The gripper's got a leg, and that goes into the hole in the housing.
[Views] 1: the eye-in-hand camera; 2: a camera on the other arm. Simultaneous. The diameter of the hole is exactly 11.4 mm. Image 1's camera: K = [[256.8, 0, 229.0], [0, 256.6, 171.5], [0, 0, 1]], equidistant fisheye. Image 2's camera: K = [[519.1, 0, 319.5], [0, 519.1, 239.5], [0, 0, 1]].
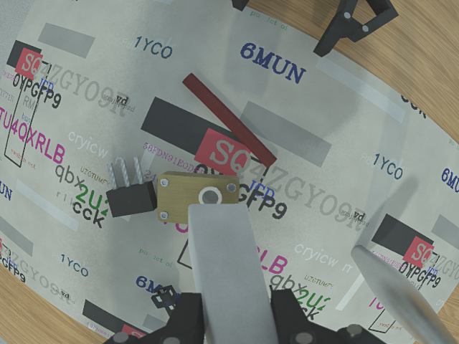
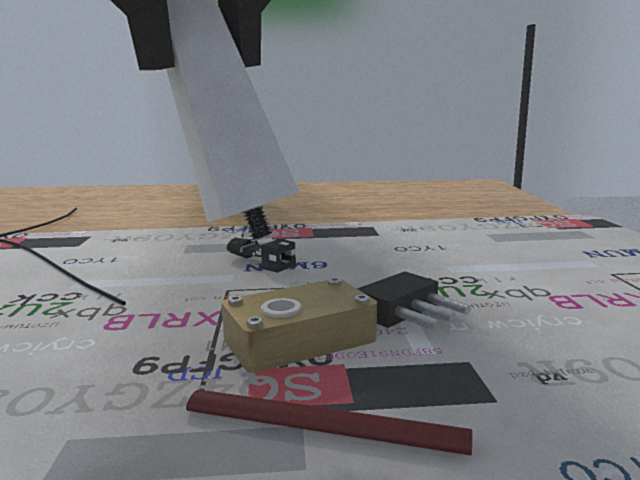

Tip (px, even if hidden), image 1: [214, 215]
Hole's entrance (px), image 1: [210, 198]
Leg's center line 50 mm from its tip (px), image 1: [227, 278]
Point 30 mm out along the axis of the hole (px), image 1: [204, 211]
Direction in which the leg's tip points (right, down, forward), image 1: [-0.16, -0.42, 0.90]
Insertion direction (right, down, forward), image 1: [0.03, -0.15, 0.99]
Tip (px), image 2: [262, 237]
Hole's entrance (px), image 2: [281, 305]
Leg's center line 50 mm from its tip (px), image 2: [219, 114]
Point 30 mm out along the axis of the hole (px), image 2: [278, 234]
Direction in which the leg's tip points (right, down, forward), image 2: [0.32, 0.94, 0.11]
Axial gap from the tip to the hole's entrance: 2.88 cm
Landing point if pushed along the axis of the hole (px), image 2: [266, 305]
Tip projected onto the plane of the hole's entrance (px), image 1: [218, 202]

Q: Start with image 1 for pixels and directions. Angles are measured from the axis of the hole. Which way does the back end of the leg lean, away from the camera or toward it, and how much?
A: Away from the camera, 11.9 degrees.

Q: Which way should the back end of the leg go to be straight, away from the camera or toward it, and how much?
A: Toward the camera, 11.9 degrees.

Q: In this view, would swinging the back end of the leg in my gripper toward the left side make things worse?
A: No

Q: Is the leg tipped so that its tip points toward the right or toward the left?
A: Its tip points toward the left.

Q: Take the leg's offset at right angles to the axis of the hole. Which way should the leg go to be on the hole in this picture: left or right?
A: left

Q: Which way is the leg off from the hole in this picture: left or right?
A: right

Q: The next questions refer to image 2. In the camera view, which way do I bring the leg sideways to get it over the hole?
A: To the right

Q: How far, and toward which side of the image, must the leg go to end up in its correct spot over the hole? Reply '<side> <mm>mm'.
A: right 6.2mm
